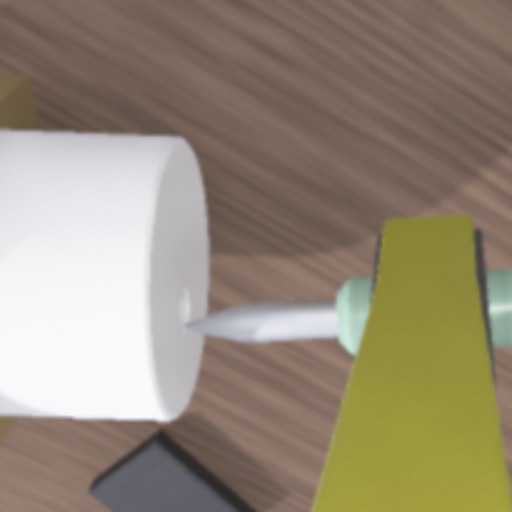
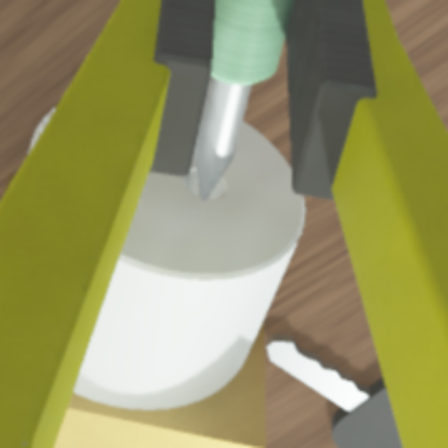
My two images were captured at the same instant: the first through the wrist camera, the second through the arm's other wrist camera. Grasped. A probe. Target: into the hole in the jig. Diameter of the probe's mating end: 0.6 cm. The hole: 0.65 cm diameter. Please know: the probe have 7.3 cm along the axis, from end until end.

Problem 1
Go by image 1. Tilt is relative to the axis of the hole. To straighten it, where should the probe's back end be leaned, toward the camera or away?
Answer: It should be leaned away from the camera.
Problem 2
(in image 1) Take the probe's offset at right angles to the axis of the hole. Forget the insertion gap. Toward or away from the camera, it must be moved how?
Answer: Away from the camera
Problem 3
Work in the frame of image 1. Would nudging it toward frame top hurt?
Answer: No
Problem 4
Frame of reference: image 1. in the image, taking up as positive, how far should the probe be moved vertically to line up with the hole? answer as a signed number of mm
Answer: +2.5 mm
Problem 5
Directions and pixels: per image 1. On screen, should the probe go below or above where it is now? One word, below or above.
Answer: above
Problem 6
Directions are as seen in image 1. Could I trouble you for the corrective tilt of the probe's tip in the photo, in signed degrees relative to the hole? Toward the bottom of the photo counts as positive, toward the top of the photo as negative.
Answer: -5°
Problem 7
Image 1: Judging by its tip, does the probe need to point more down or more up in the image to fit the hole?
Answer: up
